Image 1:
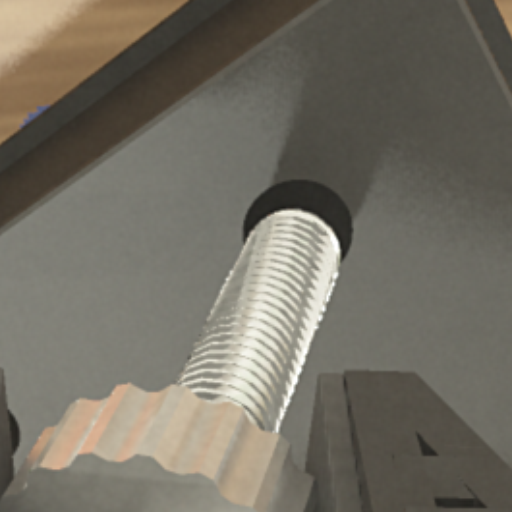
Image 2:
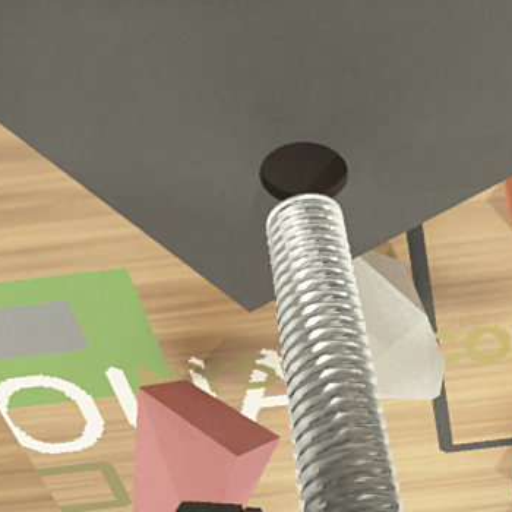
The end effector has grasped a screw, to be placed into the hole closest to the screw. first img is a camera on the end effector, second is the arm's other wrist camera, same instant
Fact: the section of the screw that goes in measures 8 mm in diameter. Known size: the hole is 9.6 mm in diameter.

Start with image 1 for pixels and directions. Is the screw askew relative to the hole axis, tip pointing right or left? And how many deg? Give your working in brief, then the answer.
Tip at (294, 254)
30 mm back along its center line: (204, 455)
If it were straight, that would be at (280, 478)
The difference has a component of 76.7 px left
At about 15.27 px/mm, that's 76.7 / 15.27 = 5.0 mm
Its rear end leans asin(5.0 / 30) = 10° that way, so its tip points right
Answer: Right, 10°
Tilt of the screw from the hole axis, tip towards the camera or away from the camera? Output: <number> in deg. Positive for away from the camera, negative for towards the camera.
3
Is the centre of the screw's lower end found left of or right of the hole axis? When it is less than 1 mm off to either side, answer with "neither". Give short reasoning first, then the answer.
Tip at (294, 254), hole at (297, 233)
Gap along the axis ≈ 5.2 mm
Pushed straight in, it lands at (295, 224)
Its miss has a component of 1.9 px left
Scale that way ≈ 11.64 px/mm
Offset = 1.9 / 11.64 = 0.2 mm
Answer: neither
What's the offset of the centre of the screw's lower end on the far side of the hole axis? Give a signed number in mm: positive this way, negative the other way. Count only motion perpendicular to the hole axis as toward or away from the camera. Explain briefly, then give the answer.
Image 1: tip at (294, 254), hole at (297, 233)
Image 2: tip at (303, 217), hole at (304, 174)
Let g be the gap along the axis, d the offset away from image 1's camera, and s the offset to the right in image 1
s ≈ -0.2 mm
In image 1 it looks 1.6 mm out along the axis: 0.45 g + 0.89 d = 1.6
In image 2 it looks 4.3 mm out along the axis: 0.72 g - 0.69 d + 0.07 s = 4.3
Solving: g = 5.2 mm, d = -0.8 mm
Answer: -0.8
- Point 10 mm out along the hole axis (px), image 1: (293, 292)
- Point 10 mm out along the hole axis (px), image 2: (299, 250)
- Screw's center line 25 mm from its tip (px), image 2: (344, 463)
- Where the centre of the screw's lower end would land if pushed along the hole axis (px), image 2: (305, 179)
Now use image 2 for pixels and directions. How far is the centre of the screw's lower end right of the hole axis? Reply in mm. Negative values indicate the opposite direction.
0.2
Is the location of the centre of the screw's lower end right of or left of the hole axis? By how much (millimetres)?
Right, 0.2 mm
